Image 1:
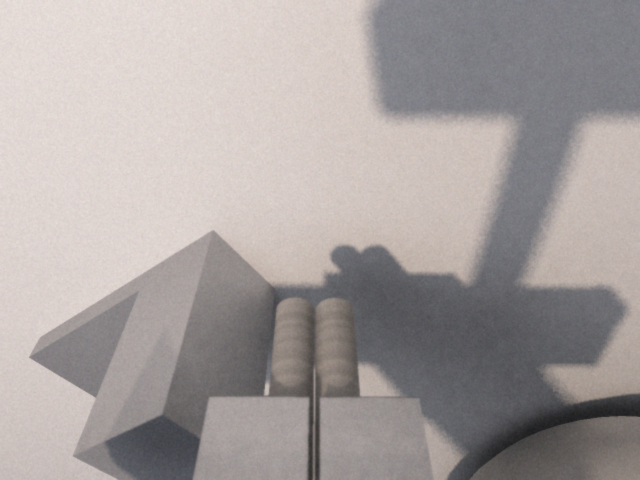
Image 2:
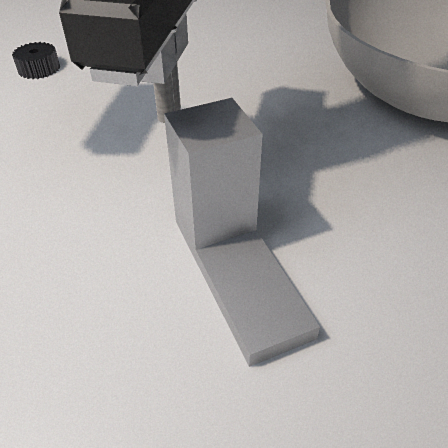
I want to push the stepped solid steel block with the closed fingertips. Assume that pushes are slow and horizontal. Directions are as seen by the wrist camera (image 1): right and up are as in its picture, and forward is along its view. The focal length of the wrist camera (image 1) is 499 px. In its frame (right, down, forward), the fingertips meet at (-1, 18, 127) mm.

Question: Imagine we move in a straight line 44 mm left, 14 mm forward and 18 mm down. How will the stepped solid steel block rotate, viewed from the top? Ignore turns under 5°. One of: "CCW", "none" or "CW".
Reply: CCW
